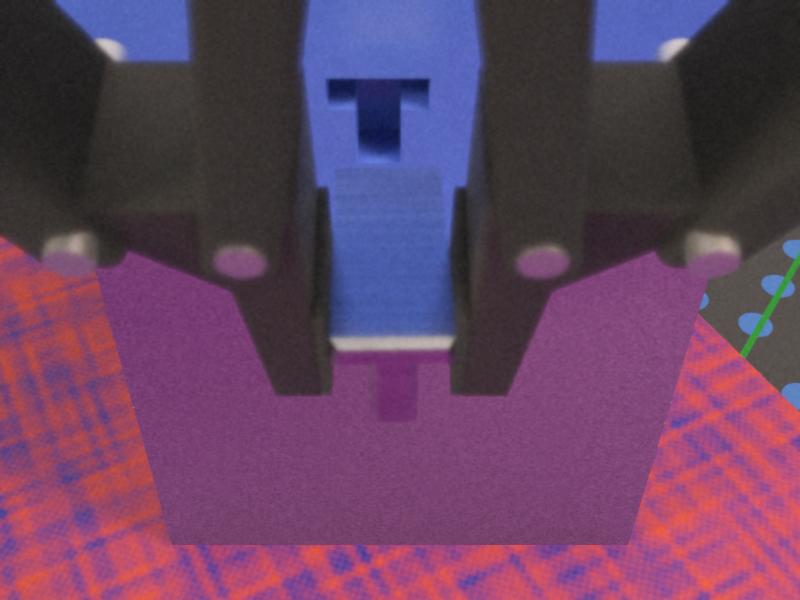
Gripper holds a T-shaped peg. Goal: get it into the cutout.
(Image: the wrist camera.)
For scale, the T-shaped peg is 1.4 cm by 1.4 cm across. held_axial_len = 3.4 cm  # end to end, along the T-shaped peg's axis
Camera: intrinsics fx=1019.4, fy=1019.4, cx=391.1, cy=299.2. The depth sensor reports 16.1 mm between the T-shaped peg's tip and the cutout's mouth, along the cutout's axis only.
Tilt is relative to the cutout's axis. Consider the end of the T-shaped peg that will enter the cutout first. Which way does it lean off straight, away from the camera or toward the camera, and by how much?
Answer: Away from the camera, 3°
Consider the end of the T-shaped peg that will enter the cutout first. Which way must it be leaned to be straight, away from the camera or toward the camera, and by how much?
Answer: Toward the camera, 3°
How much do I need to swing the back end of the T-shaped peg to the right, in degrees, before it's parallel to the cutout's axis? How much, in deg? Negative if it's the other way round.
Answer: -1
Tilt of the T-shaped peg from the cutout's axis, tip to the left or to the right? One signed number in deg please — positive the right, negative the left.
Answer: -1
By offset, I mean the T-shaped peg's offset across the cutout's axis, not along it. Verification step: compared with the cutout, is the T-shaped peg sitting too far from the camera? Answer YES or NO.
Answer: YES
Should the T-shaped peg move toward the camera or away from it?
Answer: toward
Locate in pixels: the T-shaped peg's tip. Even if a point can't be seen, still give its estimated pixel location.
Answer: [388, 205]
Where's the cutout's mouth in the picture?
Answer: [378, 122]
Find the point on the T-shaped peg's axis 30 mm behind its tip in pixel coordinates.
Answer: [392, 360]
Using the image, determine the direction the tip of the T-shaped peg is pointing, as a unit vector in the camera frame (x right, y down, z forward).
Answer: [-0.02, -0.67, 0.74]
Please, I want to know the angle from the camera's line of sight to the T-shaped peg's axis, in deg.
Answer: 37°
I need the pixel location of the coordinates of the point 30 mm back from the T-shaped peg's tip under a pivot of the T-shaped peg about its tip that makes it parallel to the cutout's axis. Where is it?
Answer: [387, 368]
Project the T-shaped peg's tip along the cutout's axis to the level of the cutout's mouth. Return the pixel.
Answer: [388, 136]
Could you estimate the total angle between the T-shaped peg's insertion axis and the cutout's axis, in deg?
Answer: 3°
